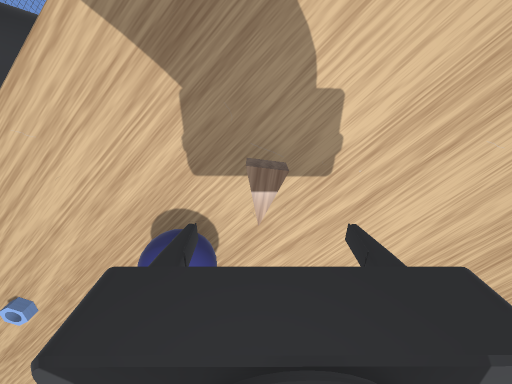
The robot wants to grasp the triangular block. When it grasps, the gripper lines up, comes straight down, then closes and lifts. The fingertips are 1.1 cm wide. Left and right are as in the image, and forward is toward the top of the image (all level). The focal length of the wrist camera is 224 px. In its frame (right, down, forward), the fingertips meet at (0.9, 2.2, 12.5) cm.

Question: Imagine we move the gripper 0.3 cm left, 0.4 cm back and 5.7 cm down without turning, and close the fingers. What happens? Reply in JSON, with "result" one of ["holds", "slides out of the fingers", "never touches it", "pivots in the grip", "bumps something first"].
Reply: {"result": "holds"}
